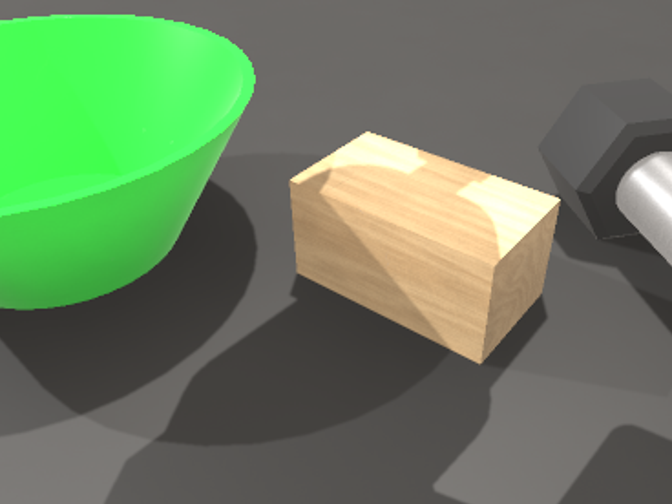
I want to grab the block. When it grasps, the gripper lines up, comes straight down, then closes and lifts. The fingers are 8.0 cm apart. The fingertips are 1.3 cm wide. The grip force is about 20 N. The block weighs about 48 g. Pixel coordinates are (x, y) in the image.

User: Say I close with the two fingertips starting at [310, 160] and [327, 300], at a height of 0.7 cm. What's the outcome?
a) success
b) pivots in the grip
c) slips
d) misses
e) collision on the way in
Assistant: c
